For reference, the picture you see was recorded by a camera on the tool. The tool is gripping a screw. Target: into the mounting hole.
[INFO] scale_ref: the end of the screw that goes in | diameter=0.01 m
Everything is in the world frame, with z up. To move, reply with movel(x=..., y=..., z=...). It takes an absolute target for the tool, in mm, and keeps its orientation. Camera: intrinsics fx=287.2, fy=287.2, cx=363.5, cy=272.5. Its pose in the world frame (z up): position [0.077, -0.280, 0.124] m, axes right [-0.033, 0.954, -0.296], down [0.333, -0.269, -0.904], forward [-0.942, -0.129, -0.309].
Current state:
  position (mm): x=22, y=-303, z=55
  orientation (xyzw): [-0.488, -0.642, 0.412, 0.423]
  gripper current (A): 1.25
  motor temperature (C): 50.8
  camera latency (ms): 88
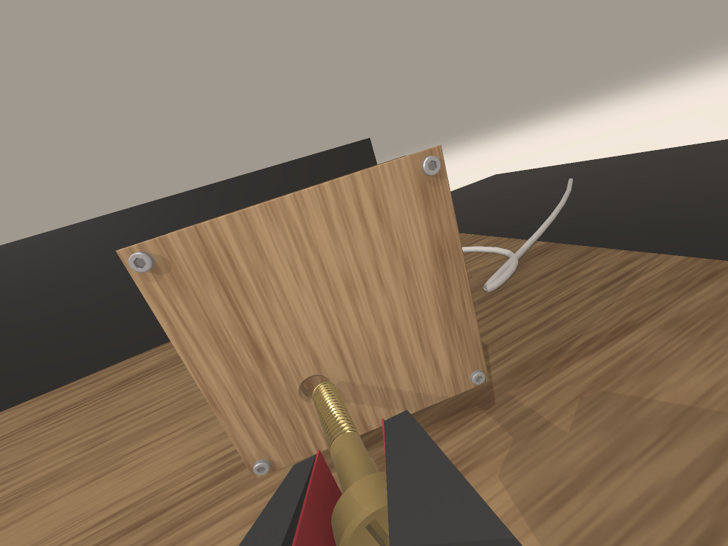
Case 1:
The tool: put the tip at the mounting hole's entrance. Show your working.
Now at x=22, y=-303, z=55
Move by x=-2, y=-3, z=1
x: 22 - 2 = 20
y: -303 - 3 = -306
z: 55 + 1 = 56
Answer: movel(x=20, y=-306, z=56)
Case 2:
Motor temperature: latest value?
50.8 C
